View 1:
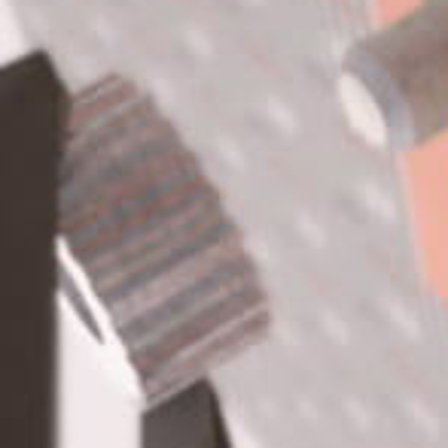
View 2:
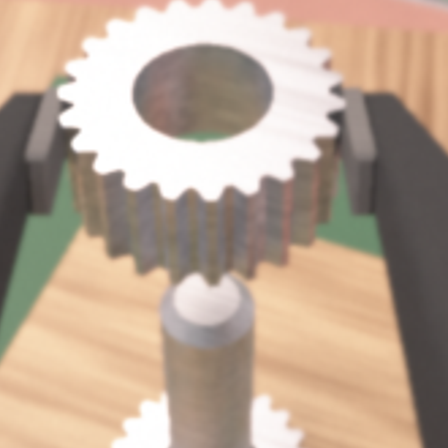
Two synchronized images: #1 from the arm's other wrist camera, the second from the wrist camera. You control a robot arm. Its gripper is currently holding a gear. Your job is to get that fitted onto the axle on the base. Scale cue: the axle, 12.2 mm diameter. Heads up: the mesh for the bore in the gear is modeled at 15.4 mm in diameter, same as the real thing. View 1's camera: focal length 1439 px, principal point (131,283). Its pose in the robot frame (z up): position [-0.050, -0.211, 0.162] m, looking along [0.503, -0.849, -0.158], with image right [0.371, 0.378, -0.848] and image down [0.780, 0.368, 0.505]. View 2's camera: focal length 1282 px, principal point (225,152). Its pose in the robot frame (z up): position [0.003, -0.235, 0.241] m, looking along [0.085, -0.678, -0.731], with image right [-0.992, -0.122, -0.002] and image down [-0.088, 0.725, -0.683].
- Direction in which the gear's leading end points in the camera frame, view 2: [0.01, 0.68, 0.73]
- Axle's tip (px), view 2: (207,298)
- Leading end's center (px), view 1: (186,205)
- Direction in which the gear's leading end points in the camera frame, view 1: [0.85, -0.51, 0.15]
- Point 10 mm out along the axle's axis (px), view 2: (206,247)
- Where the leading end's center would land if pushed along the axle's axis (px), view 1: (354,107)
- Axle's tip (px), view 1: (361,109)
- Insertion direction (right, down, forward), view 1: [0.85, -0.51, 0.16]
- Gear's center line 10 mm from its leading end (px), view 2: (203,119)
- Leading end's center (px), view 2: (204,181)
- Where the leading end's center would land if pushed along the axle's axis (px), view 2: (207,287)

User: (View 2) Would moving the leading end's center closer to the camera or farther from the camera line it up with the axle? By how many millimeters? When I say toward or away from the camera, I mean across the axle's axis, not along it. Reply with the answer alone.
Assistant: 1.6 mm closer

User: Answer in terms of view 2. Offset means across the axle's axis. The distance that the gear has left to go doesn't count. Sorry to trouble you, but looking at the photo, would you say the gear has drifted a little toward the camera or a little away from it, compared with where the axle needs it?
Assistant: away
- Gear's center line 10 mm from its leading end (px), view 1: (99,257)
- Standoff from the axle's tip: 20.1 mm
